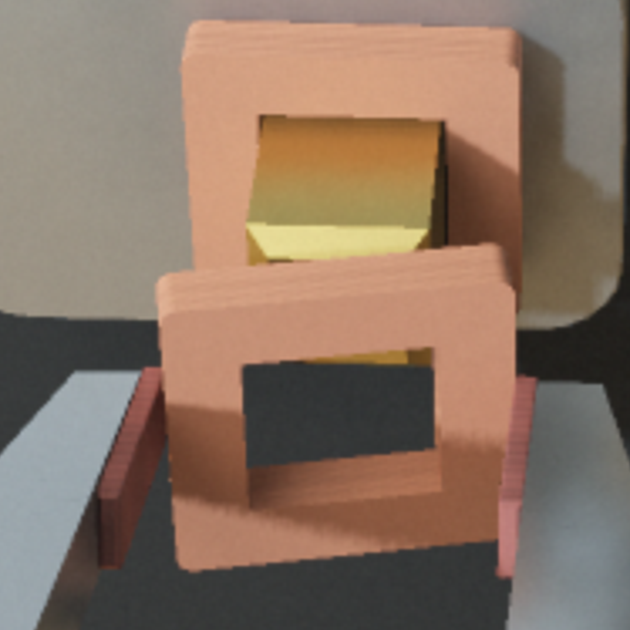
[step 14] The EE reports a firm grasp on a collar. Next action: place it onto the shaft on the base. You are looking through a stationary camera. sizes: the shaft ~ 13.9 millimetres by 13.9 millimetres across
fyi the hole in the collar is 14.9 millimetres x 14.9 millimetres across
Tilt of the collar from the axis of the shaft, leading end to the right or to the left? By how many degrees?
left, 10°
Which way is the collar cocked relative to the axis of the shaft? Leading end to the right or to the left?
left
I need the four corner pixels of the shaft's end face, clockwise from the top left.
(267, 258), (404, 261), (407, 363), (273, 360)
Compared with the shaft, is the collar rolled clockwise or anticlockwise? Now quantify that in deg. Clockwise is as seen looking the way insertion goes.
0°
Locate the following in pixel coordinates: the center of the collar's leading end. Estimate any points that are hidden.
(337, 387)
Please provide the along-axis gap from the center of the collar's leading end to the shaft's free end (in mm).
2.4 mm
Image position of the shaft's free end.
(338, 311)
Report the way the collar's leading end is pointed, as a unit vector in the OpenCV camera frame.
[-0.18, -0.58, 0.80]
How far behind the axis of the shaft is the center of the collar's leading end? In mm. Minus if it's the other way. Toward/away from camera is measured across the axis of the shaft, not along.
5.6
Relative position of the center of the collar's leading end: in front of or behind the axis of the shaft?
behind
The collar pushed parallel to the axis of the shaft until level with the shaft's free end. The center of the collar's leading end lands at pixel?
(340, 366)
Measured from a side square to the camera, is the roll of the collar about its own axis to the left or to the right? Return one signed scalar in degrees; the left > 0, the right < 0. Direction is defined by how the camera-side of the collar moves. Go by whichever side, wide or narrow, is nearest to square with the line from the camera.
-4
